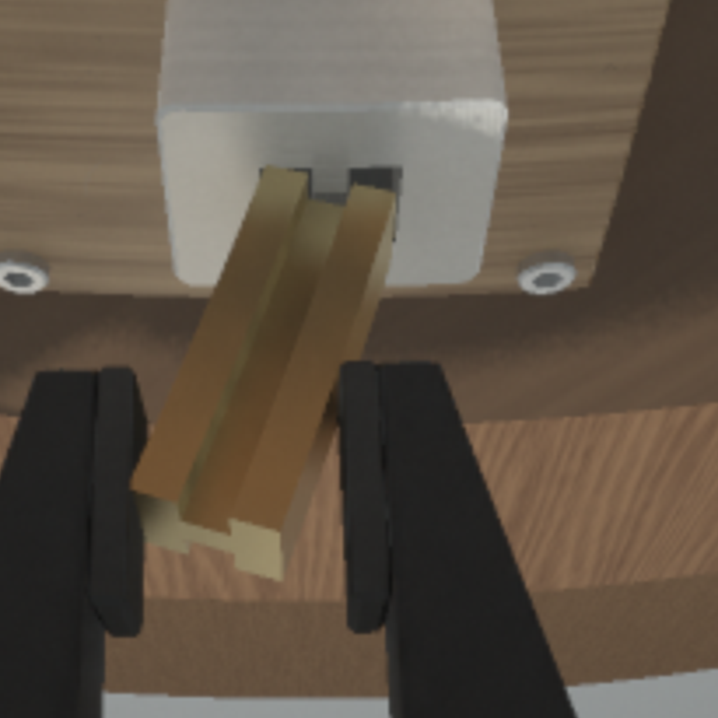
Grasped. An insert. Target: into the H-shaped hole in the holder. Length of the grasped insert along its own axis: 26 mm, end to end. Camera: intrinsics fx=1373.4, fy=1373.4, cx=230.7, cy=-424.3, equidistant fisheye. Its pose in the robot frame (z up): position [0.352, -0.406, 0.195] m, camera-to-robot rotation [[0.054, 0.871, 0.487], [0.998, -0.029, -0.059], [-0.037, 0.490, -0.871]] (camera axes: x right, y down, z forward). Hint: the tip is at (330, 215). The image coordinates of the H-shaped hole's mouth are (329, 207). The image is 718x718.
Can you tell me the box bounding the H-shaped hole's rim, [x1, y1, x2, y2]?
[259, 167, 402, 243]
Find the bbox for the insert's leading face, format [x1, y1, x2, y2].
[266, 167, 396, 260]
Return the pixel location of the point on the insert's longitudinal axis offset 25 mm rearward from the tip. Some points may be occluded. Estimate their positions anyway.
(210, 529)
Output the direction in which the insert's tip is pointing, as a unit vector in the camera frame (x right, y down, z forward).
[0.32, -0.47, 0.82]
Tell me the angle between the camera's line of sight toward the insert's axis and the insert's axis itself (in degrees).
57 degrees
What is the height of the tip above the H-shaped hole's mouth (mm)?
1 mm
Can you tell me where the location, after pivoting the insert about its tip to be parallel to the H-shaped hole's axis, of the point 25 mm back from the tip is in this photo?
(332, 546)
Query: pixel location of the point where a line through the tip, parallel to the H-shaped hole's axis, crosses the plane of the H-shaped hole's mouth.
(329, 199)
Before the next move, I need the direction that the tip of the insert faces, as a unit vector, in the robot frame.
[0.01, 0.29, -0.96]
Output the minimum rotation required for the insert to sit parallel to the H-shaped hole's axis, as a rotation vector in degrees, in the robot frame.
[-17, 0, 0]
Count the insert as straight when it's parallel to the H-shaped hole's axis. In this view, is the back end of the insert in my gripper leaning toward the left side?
Yes
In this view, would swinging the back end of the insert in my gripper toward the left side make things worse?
Yes
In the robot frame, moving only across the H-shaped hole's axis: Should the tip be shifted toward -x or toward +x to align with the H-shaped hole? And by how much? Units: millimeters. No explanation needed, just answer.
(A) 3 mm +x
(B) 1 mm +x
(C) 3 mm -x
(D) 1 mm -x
B
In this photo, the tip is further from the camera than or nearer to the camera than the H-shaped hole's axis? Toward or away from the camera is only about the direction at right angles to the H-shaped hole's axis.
nearer
